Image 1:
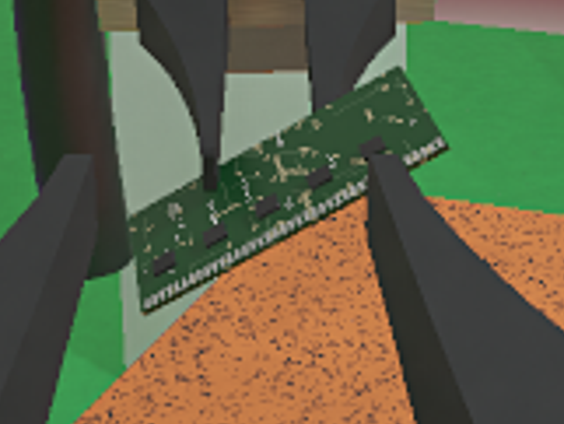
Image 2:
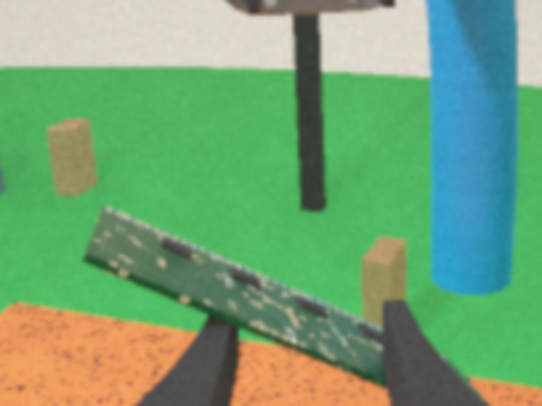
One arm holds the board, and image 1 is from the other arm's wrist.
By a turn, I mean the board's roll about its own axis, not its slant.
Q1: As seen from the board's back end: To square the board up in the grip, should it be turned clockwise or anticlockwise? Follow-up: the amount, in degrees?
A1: 26.6° anticlockwise
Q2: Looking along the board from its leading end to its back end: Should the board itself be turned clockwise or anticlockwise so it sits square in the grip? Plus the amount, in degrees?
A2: 26.6° clockwise
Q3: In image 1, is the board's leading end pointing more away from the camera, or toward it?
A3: Toward
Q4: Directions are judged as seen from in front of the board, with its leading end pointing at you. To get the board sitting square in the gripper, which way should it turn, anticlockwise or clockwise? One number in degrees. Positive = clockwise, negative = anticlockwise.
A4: 26.6
